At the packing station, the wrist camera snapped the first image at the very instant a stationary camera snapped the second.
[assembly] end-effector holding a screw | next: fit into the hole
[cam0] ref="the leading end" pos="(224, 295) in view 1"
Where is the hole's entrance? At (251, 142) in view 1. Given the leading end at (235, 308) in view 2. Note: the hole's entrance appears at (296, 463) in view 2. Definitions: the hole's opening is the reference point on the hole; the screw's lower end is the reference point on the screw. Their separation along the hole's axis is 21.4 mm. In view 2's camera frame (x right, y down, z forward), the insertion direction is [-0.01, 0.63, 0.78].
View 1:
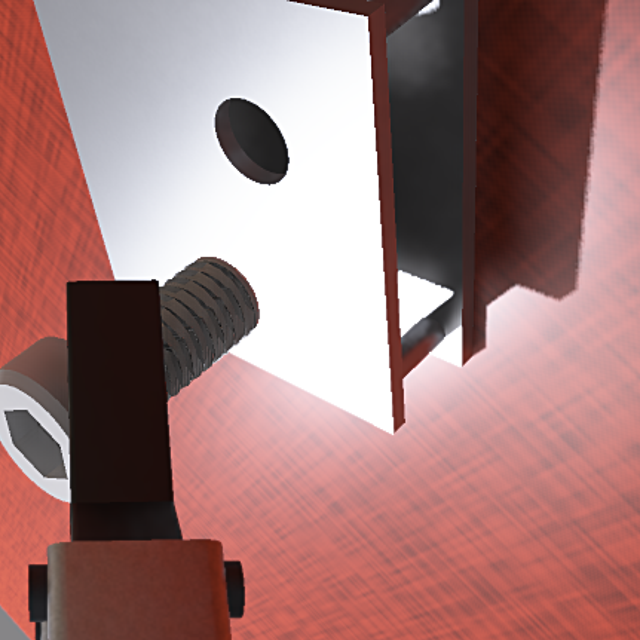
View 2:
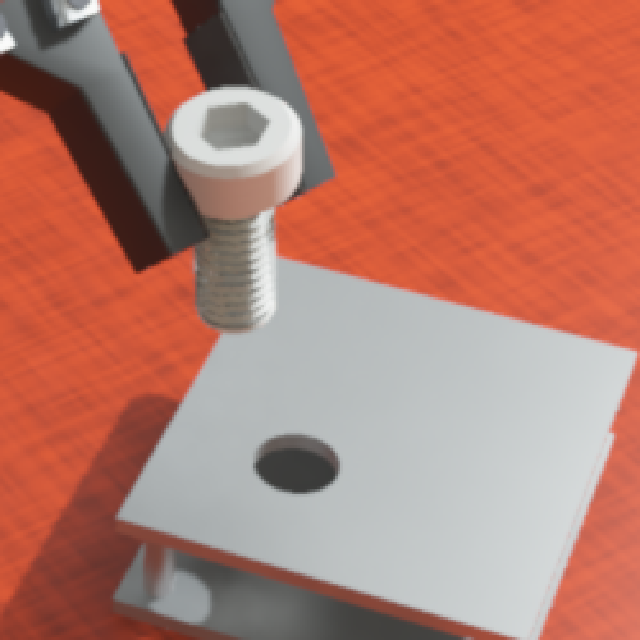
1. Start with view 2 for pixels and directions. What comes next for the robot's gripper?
Swing the screw's tail end 5 degrees to the right and 5 degrees away from the viewer, pivoting on its leading end. Shift the screw 11.8 mm to the right and 8.7 mm toward the viewer. Then guide it straight in.
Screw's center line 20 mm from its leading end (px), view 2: (233, 202)
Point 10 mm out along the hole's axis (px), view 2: (303, 413)
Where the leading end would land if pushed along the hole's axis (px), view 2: (224, 417)
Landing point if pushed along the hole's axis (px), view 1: (334, 202)

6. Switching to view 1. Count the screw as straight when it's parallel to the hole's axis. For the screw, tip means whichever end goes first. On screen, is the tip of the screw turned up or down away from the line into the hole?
down
